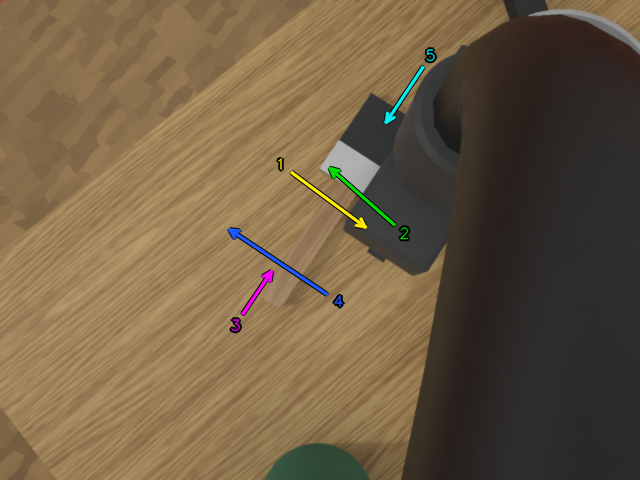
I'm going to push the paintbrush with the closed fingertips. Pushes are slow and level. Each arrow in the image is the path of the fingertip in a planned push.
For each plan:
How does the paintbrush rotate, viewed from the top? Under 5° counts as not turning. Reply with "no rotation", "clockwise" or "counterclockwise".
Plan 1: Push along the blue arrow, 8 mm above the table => clockwise
